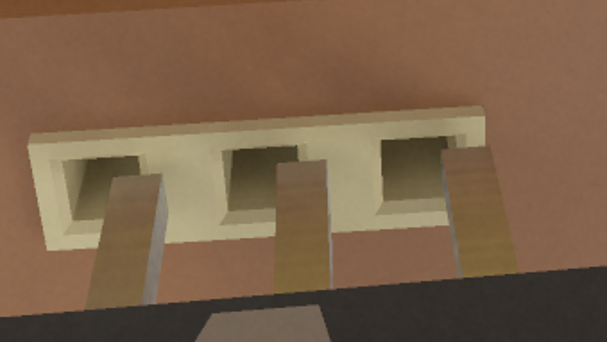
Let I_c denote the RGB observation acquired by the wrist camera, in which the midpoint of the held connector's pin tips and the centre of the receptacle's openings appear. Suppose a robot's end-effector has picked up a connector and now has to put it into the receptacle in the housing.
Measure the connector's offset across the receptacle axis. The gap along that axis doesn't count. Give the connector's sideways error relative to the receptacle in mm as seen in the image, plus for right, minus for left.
+3 mm
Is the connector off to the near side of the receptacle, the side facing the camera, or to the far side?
near
